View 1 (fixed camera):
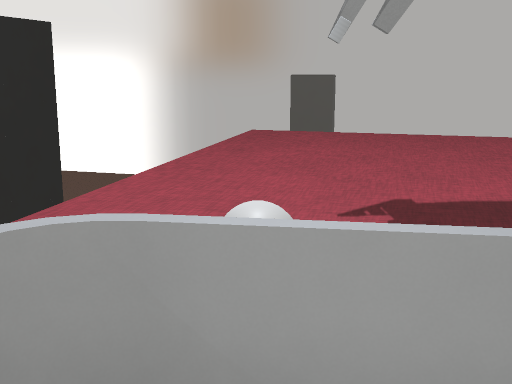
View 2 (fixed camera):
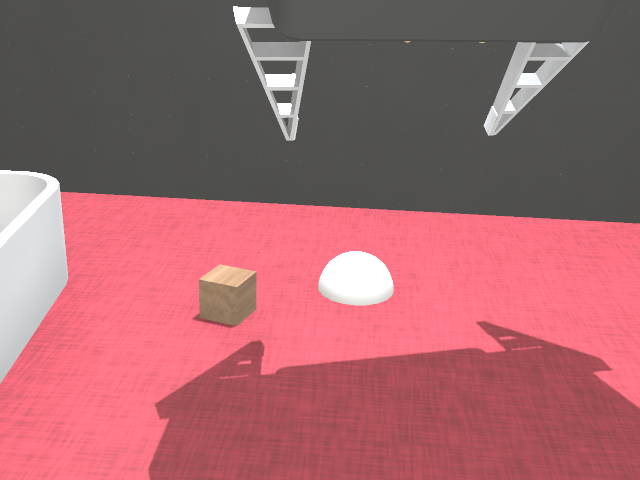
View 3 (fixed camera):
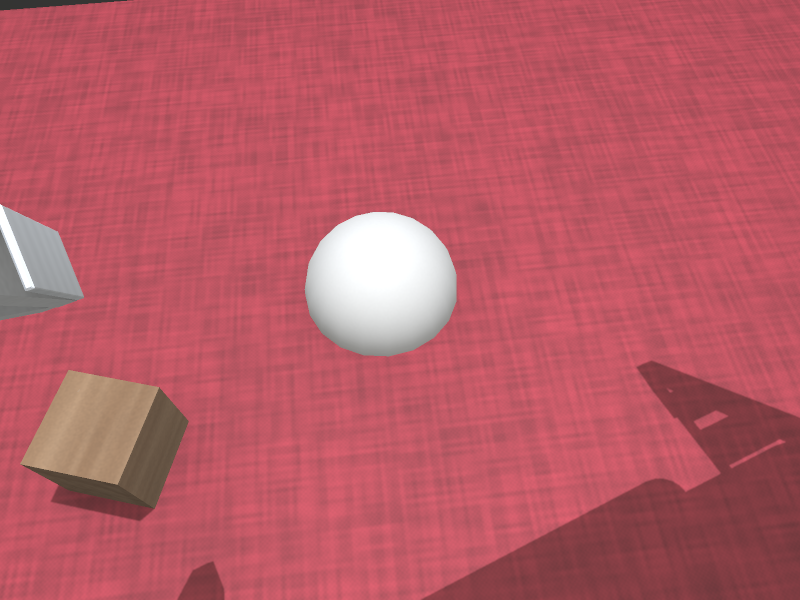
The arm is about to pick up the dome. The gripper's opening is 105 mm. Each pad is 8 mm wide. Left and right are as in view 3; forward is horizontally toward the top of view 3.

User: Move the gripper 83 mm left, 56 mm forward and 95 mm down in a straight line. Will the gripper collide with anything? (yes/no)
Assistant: no
